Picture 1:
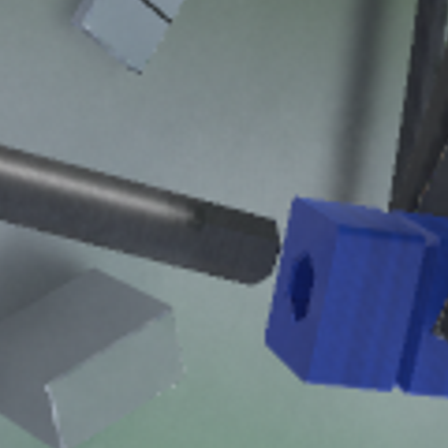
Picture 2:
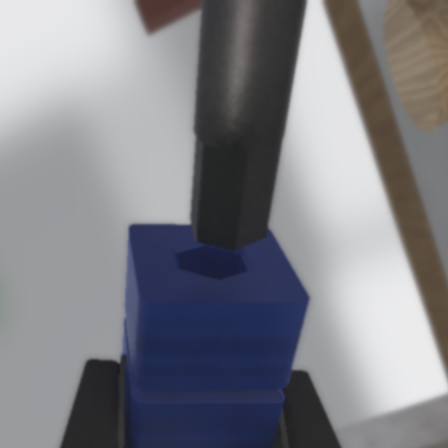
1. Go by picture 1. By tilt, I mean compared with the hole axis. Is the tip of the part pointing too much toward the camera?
No
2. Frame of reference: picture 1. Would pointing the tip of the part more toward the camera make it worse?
No
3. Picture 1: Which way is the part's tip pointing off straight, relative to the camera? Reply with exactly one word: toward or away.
away
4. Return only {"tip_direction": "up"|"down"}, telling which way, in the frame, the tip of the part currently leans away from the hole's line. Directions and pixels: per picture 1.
{"tip_direction": "down"}
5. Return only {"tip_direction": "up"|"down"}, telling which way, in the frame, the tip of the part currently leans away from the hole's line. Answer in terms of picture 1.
{"tip_direction": "down"}
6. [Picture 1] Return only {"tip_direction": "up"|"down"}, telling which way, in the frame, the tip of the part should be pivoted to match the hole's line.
{"tip_direction": "up"}
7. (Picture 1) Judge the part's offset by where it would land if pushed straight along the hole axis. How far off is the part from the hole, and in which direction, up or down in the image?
3 mm up
